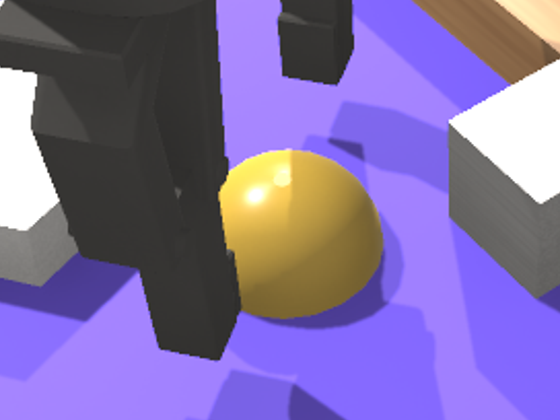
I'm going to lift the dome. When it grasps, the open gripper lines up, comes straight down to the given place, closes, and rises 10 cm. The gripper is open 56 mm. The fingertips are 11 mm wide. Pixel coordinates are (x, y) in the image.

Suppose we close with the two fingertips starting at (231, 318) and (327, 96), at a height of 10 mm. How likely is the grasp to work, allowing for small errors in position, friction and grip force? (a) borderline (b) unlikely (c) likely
a
